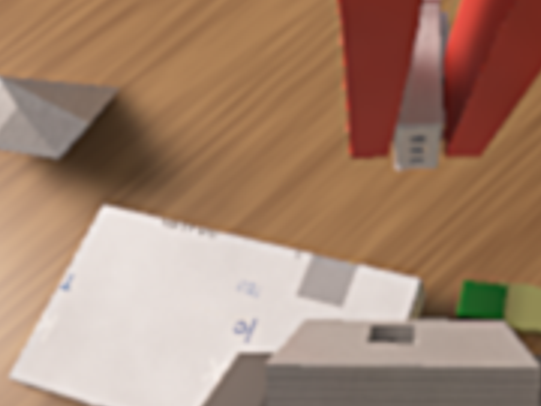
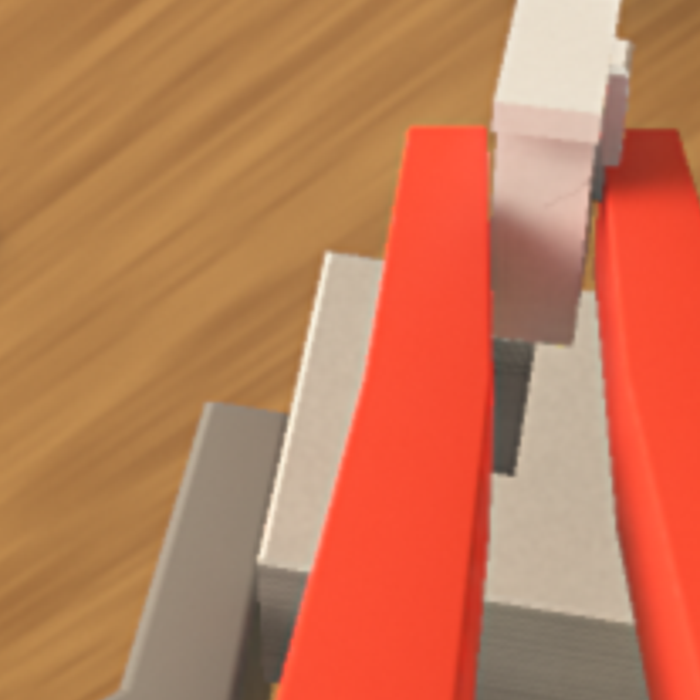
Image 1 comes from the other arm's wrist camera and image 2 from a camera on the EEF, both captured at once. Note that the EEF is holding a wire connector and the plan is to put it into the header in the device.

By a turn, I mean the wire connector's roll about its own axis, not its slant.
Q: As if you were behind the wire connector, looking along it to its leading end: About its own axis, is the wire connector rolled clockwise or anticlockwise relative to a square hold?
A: Clockwise
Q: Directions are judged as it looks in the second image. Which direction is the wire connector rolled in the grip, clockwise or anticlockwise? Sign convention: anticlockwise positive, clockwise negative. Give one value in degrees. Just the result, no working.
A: -8
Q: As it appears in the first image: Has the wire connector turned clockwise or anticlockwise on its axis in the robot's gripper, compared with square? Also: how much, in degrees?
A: 8 deg anticlockwise
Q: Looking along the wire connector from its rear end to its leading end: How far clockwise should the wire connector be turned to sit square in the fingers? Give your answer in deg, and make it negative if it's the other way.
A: -8
